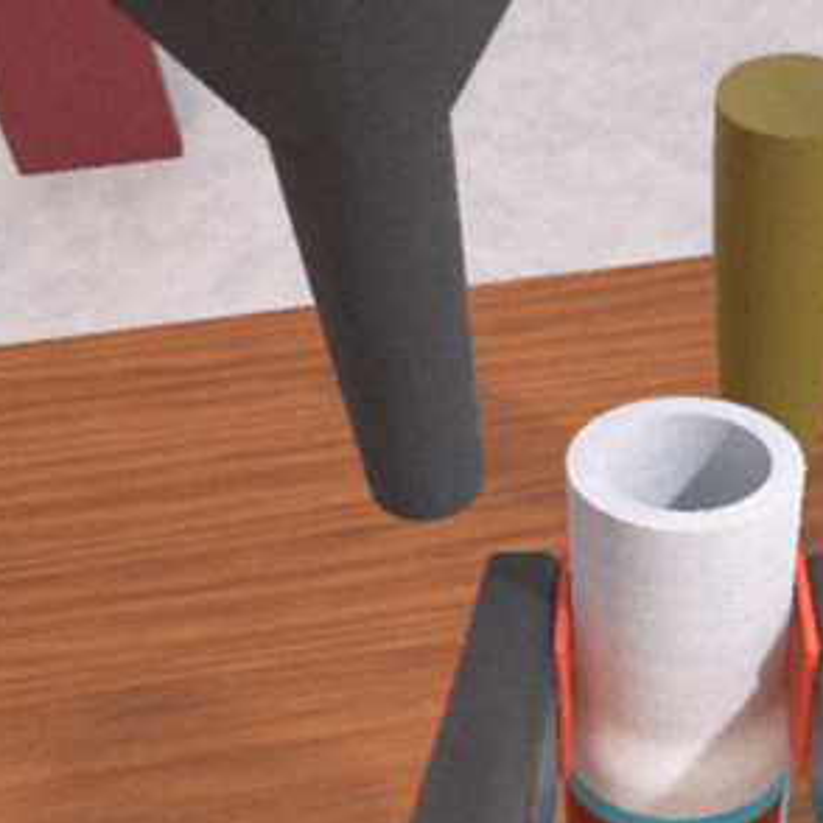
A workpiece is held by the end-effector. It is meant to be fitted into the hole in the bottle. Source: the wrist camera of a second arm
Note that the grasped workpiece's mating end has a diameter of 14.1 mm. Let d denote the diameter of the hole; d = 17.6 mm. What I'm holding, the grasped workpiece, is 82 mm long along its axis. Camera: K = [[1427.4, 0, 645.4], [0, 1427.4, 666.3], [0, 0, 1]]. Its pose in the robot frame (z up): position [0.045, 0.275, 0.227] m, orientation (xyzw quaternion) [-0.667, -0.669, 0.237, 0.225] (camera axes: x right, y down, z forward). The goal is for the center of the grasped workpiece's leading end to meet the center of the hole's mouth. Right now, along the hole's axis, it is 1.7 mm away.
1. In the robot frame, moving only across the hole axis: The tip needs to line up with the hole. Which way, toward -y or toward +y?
+y
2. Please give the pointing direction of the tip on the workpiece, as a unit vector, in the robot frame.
[-0.02, 0.00, -1.00]
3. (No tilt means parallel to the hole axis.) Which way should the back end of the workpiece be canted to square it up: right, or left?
It should be canted right.
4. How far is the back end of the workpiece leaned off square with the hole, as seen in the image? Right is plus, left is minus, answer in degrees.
-2°
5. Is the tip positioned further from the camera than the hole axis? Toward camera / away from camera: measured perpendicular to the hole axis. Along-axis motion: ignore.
No
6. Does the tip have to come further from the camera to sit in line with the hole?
Yes
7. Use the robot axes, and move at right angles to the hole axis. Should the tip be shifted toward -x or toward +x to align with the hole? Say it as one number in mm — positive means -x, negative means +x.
6.2
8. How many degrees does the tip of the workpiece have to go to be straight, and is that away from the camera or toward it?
11°, toward the camera
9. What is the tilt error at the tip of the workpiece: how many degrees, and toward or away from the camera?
11° away from the camera
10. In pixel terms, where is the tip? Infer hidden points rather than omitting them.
[427, 479]
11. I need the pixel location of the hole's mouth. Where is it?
[685, 460]
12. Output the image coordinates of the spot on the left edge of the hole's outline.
[597, 463]
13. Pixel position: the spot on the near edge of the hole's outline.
[693, 511]
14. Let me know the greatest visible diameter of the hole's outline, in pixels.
175
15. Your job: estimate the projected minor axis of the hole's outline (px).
98
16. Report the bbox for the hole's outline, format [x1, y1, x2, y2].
[597, 413, 772, 511]
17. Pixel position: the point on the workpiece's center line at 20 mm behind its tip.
[395, 312]
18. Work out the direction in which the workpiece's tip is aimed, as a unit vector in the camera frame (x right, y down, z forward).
[0.02, 0.61, 0.80]
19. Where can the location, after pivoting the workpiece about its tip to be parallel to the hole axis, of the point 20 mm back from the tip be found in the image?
[405, 288]
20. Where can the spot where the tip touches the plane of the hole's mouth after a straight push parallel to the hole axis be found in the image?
[429, 493]
